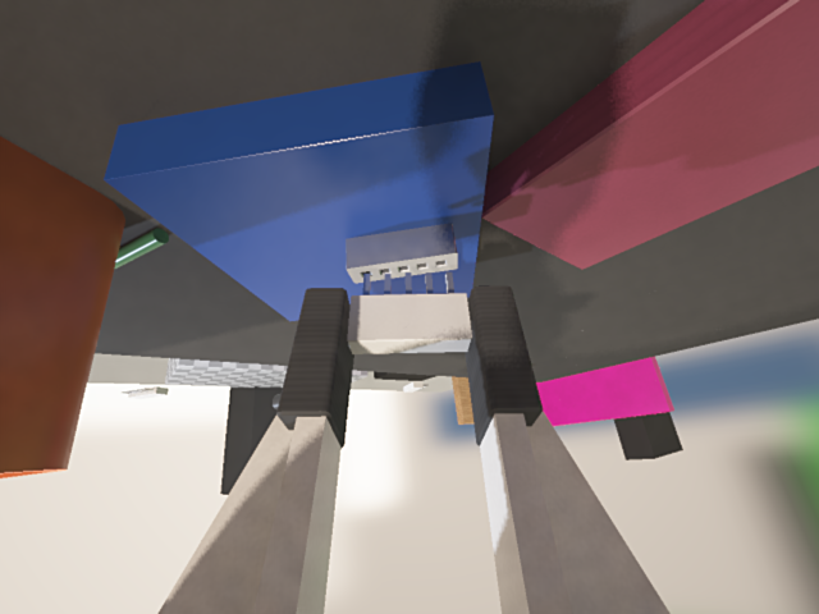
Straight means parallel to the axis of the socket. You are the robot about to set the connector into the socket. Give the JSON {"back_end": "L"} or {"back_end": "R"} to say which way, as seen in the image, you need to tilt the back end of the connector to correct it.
{"back_end": "R"}

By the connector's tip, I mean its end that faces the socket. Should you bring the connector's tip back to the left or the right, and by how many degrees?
The left, 4°

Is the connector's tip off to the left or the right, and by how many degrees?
The right, 4°

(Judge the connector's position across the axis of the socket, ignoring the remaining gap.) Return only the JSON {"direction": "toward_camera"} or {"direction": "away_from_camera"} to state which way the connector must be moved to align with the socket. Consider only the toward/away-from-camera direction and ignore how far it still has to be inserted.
{"direction": "away_from_camera"}

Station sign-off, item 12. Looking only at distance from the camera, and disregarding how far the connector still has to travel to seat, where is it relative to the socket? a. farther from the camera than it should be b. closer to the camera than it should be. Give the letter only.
b

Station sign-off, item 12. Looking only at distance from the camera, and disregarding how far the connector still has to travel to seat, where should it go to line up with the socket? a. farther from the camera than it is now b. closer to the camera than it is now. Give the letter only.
a

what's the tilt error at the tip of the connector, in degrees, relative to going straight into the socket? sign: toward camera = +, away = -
-12°

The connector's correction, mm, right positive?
-1.1 mm

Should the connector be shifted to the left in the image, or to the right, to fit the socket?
It should be shifted to the left.

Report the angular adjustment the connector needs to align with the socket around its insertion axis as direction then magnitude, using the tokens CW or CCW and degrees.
CCW 7
